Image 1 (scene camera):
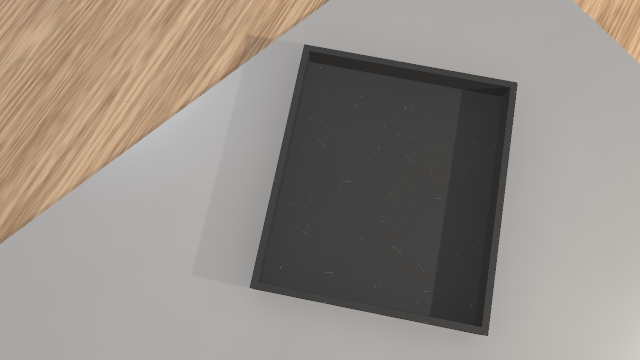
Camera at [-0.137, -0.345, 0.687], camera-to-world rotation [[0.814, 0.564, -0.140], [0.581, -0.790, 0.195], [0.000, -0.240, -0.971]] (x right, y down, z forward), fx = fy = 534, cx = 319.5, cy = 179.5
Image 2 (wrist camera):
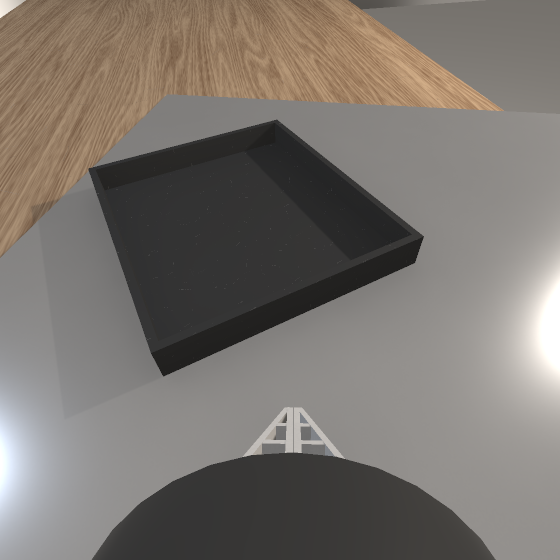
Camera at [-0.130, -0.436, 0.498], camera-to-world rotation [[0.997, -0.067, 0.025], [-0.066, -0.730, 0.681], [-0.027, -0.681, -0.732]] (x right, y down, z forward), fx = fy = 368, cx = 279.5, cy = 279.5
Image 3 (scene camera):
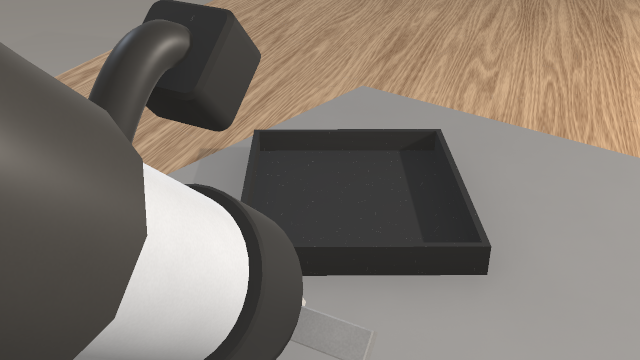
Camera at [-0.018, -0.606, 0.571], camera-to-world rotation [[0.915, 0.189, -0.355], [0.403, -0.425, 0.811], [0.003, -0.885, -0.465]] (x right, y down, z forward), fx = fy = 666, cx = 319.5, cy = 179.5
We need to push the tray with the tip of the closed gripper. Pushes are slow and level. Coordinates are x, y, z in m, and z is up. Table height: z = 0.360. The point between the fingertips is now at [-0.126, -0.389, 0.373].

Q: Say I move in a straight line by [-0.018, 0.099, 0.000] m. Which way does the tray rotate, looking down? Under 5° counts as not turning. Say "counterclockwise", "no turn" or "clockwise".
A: no turn

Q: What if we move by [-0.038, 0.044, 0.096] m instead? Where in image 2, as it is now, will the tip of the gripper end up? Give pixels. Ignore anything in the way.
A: [106, 80]

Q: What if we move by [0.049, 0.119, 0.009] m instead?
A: [363, 196]

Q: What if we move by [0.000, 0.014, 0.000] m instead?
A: [290, 391]
